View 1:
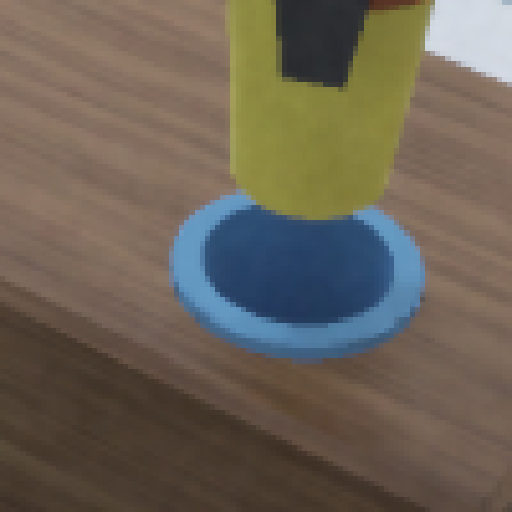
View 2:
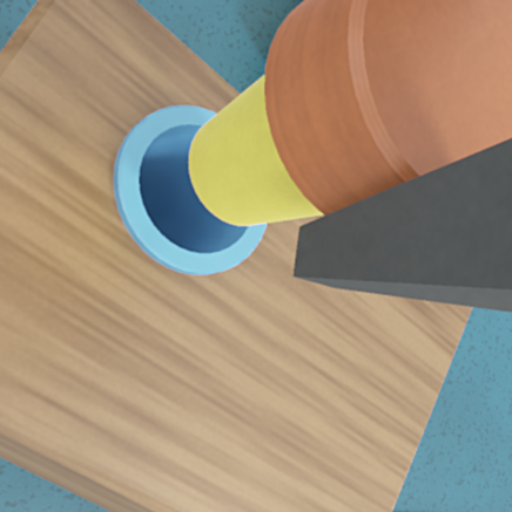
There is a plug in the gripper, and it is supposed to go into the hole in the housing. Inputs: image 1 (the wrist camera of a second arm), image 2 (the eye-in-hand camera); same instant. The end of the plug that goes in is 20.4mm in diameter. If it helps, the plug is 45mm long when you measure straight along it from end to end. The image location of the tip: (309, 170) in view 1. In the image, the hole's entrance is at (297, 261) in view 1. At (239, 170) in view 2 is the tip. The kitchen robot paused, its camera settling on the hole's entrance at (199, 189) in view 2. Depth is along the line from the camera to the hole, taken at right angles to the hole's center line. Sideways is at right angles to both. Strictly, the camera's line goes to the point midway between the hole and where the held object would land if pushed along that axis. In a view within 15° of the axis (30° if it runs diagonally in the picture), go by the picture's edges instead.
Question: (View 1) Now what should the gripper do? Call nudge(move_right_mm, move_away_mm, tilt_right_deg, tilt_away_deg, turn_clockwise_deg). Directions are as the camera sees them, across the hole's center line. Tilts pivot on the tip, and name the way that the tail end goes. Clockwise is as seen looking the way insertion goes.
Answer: nudge(0.0, 0.2, 0, 0, 0)
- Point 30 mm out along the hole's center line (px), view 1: (325, 32)
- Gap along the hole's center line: 1.3 cm
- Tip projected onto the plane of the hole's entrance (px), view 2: (199, 187)
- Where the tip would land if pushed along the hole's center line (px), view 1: (298, 262)
